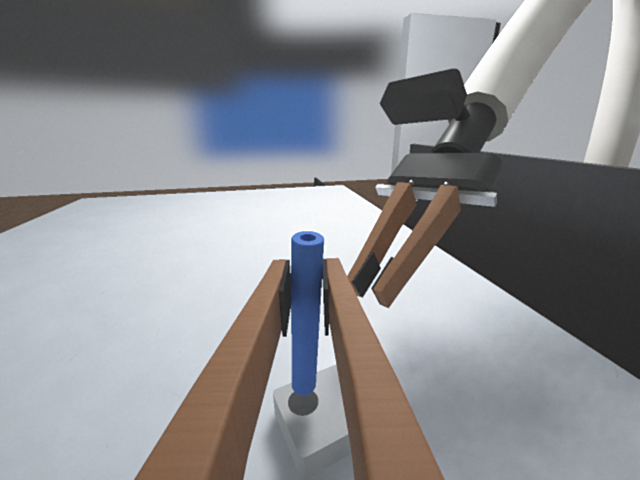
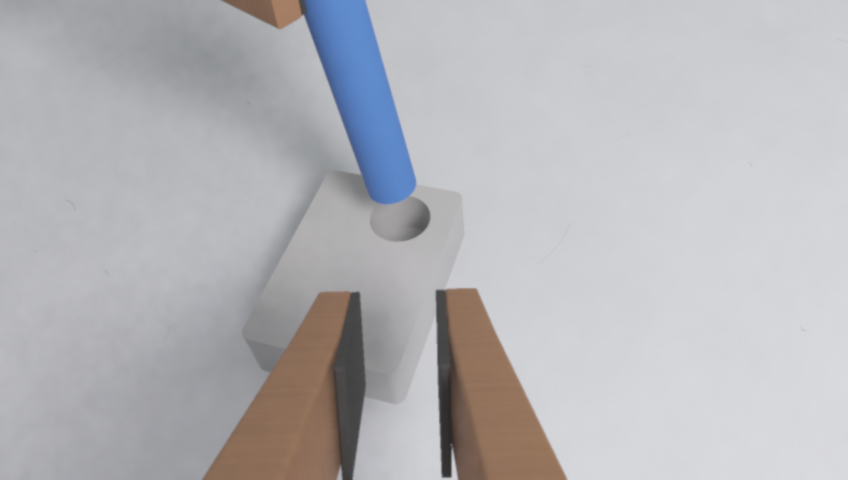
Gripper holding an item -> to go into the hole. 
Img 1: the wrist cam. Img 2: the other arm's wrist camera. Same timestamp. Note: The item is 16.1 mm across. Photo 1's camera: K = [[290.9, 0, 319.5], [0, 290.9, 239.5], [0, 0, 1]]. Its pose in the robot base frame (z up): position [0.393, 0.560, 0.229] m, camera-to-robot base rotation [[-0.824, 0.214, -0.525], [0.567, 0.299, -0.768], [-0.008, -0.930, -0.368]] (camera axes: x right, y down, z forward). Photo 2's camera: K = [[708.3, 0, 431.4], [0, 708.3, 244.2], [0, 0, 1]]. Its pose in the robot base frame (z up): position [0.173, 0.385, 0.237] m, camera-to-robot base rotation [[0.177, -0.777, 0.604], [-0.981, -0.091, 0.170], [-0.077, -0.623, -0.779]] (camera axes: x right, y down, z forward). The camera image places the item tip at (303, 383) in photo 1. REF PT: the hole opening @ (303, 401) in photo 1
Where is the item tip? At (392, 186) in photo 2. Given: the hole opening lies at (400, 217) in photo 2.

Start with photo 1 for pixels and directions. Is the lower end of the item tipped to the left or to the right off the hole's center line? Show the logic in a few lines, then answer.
Lower end at (303, 383)
50 mm back along its center line: (305, 325)
If it were straight, that would be at (301, 319)
The difference has a component of 3.8 px to the right
At about 1.74 px/mm, that's 3.8 / 1.74 = 2.2 mm
Its top leans asin(2.2 / 50) = 3° that way, so its lower end points to the left
Answer: Left

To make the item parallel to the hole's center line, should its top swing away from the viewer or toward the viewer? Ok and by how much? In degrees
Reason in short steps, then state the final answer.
If it were straight, the item would be seen about 42° from end-on
It's seen about 36° from end-on
Its top leans 42 - 36 = 6° toward the viewer, so its lower end points away from the viewer
Answer: Away, 6°

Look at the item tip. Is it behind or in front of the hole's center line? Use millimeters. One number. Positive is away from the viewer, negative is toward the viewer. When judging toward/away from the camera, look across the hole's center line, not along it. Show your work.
Photo 1: lower end at (303, 383), hole at (303, 401)
Photo 2: lower end at (392, 186), hole at (400, 217)
Let g be the gap along the axis, d the offset away from photo 1's camera, and s the offset to the right in photo 1
s ≈ 0.7 mm
In photo 1 it looks 9.9 mm out along the axis: 0.64 g + 0.77 d = 9.9
In photo 2 it looks 10.5 mm out along the axis: 0.66 g - 0.56 d - 0.49 s = 10.5
Solving: g = 16.0 mm, d = -0.5 mm
Answer: -0.5

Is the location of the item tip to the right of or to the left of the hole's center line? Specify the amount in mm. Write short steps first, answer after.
Lower end at (303, 383), hole at (303, 401)
Gap along the axis ≈ 16.1 mm
Pushed straight in, it lands at (304, 401)
Its miss has a component of 1.1 px to the right
Scale that way ≈ 1.5 px/mm
Offset = 1.1 / 1.5 = 0.7 mm
Answer: Right, 0.7 mm
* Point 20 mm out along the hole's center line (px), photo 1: (302, 378)
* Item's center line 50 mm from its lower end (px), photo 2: (349, 55)
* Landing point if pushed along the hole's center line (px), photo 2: (397, 218)
